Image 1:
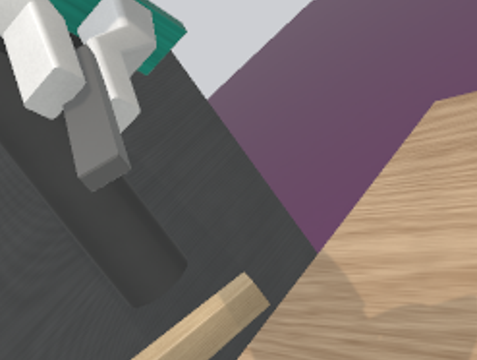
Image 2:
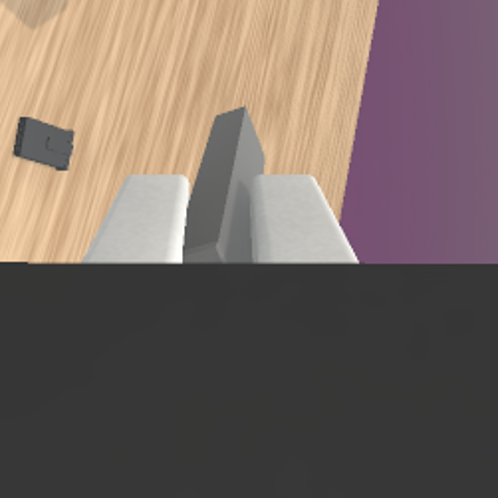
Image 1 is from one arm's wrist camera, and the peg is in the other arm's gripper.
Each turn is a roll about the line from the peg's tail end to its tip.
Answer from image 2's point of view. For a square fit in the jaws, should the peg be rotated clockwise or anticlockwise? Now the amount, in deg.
clockwise, 21 degrees

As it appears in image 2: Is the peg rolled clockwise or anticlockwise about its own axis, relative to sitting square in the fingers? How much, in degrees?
anticlockwise, 21 degrees

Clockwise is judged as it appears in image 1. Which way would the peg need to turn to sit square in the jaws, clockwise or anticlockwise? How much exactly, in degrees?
anticlockwise, 21 degrees
